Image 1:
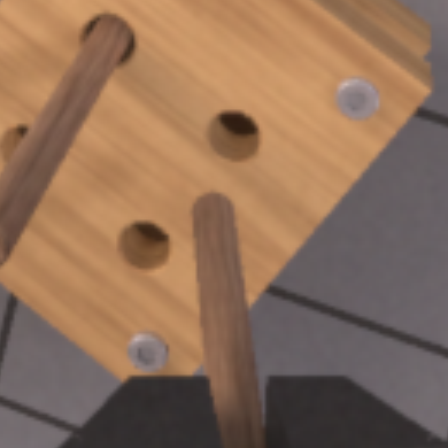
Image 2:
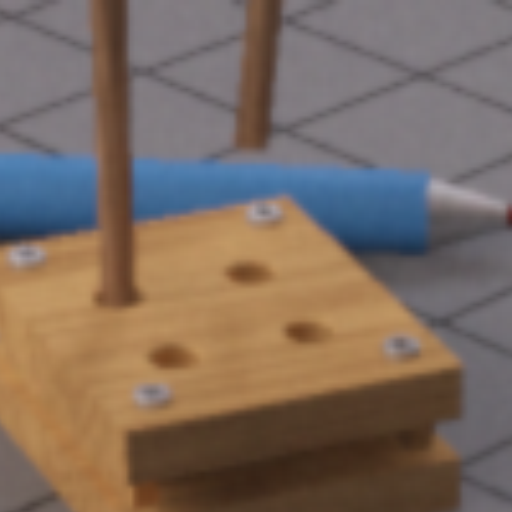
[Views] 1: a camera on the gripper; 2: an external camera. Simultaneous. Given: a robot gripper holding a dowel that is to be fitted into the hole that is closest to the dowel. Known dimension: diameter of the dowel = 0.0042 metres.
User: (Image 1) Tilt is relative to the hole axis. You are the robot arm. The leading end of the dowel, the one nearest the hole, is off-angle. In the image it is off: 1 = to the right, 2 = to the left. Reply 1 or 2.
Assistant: 2
